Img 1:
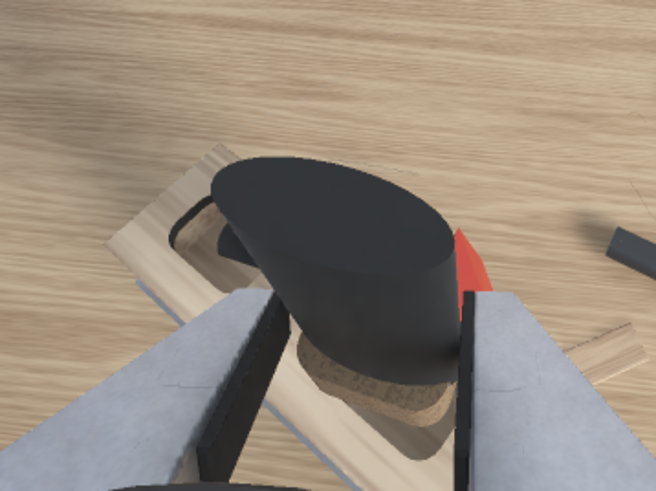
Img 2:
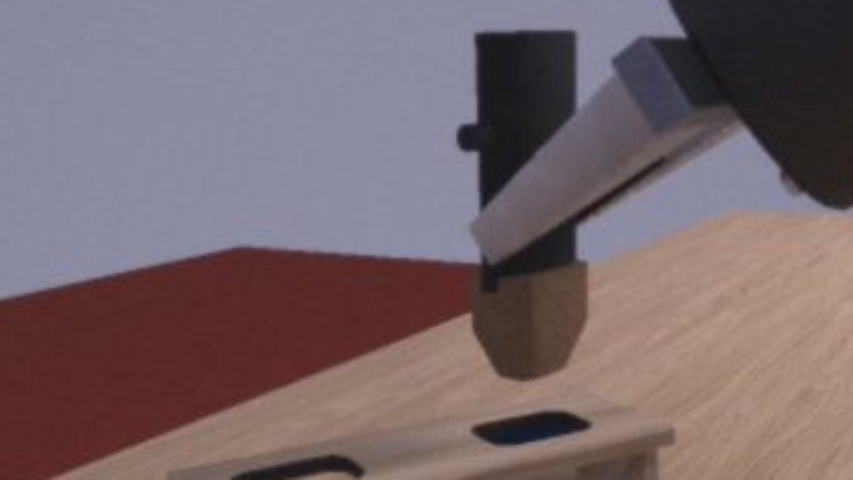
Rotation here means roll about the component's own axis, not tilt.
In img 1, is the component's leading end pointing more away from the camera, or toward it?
away
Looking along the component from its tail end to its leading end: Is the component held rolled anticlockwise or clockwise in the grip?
clockwise
